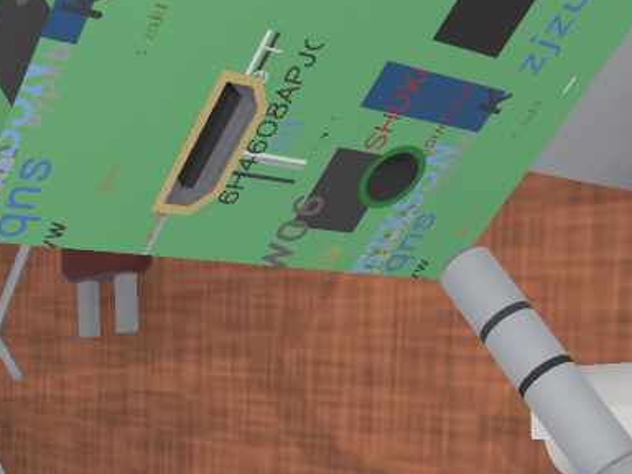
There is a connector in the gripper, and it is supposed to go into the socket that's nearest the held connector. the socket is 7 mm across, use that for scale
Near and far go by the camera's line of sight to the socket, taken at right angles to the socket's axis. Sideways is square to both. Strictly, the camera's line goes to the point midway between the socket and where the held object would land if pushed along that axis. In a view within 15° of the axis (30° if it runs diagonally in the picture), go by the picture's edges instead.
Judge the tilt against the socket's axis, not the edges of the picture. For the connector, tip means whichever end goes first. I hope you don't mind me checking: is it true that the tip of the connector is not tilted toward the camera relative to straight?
No
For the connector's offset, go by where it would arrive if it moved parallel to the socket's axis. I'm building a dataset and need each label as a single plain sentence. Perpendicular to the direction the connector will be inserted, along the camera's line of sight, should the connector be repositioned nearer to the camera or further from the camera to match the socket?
It should be repositioned nearer to the camera.
